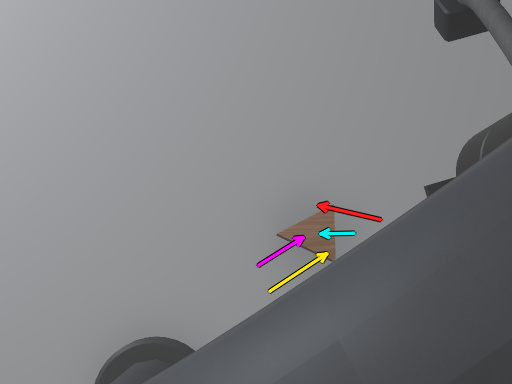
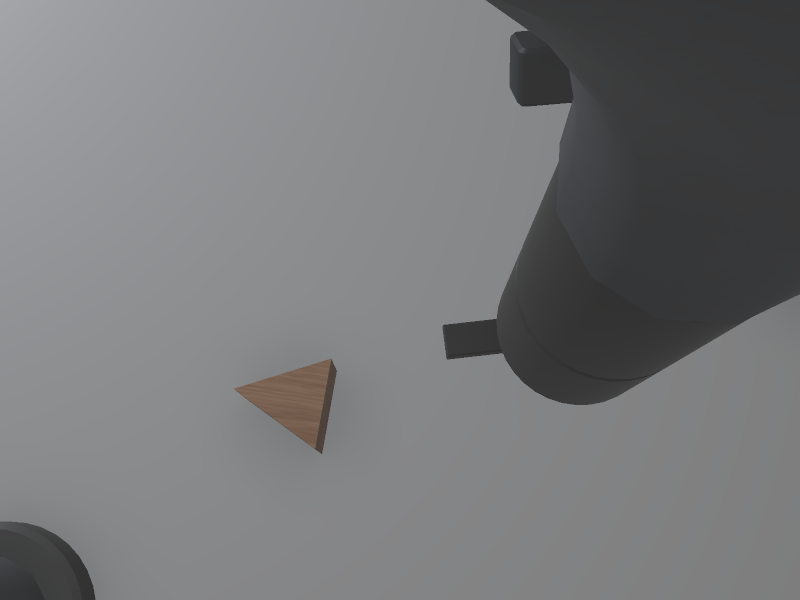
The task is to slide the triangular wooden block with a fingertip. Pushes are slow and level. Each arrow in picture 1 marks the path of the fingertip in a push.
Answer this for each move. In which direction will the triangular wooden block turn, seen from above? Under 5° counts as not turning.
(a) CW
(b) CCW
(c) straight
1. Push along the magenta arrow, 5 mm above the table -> a
